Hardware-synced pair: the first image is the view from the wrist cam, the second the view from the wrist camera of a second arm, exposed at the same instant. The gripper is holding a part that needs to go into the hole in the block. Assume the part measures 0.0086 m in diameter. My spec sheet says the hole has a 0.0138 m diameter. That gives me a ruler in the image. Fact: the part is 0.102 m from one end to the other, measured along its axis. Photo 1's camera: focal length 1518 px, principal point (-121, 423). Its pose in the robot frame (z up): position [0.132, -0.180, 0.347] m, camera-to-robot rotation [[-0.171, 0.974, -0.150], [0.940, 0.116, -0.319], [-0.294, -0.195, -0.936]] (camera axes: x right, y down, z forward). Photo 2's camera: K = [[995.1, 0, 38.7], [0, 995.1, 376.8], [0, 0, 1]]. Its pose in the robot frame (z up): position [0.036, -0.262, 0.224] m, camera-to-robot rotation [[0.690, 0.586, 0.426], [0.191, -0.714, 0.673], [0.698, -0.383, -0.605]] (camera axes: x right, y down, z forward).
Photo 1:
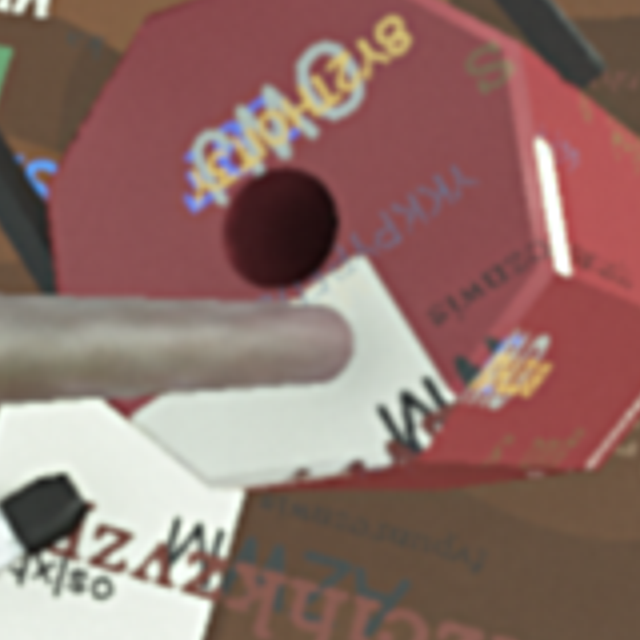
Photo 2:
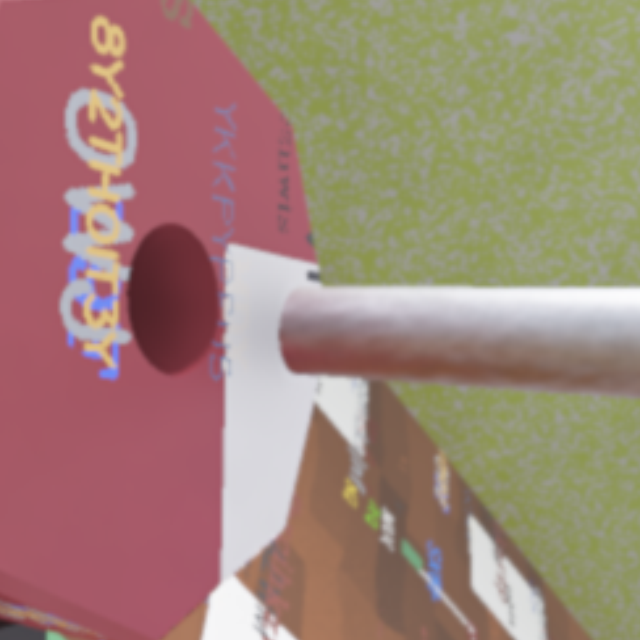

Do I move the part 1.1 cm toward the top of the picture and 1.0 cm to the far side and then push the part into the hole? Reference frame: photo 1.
No. Swing the part's tail end 5° toward the top of the picture, pivoting on its tip. Then make that move, and push it straight in.
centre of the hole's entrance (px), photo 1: (279, 228)
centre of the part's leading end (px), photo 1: (315, 344)
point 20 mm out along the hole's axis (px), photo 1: (197, 201)
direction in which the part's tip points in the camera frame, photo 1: [0.64, -0.05, 0.77]
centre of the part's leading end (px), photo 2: (299, 330)
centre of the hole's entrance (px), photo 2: (175, 299)
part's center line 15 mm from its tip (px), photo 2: (458, 337)
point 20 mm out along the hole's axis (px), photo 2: (389, 284)
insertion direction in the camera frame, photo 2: [-0.71, 0.00, 0.70]
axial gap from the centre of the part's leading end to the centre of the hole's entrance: 0.4 cm
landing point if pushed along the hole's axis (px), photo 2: (262, 332)
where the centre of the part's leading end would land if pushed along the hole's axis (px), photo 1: (330, 347)
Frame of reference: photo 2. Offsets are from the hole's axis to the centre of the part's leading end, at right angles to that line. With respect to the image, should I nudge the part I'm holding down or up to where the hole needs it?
up
